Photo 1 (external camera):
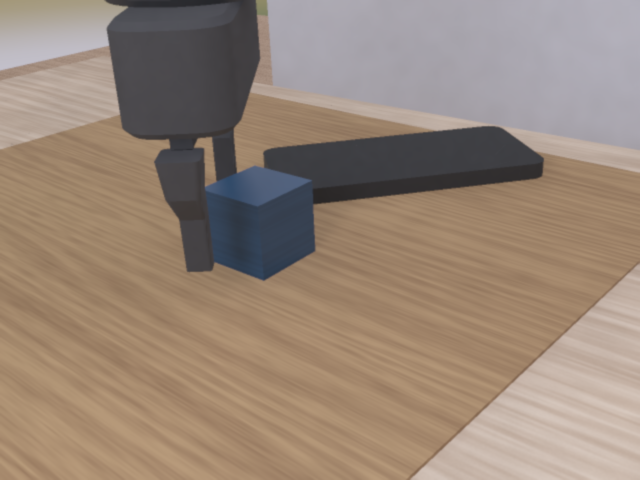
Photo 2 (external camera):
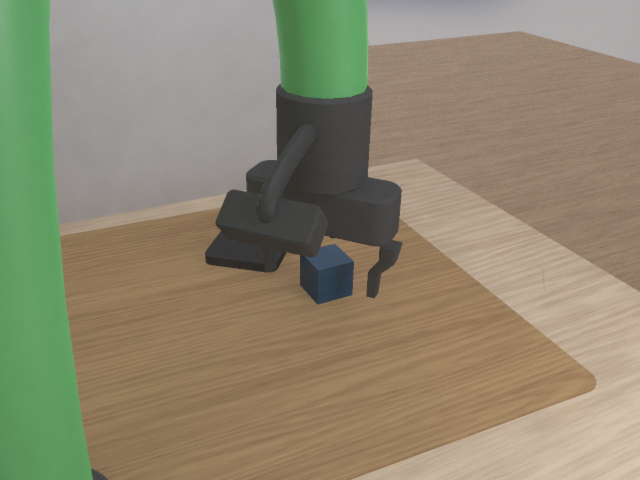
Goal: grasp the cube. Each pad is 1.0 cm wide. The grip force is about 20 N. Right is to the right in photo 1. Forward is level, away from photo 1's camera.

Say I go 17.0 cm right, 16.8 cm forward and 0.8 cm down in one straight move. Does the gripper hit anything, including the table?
Yes
